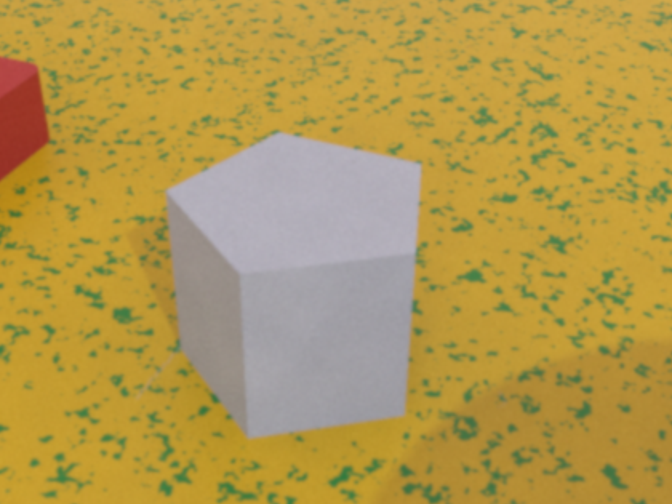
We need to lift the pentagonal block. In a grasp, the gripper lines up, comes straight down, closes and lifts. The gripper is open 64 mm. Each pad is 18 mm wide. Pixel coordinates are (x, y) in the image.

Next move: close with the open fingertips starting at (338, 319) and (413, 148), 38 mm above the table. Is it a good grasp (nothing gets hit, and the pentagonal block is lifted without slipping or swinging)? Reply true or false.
true
